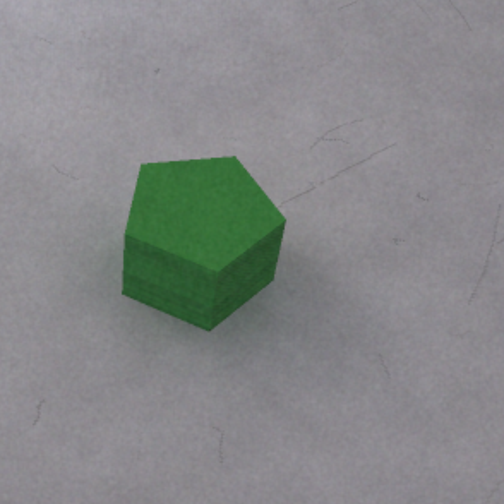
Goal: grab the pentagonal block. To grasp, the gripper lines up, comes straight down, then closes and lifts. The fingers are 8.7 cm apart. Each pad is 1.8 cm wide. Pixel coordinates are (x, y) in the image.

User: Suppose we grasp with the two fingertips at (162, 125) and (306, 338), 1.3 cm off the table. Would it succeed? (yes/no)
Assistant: yes
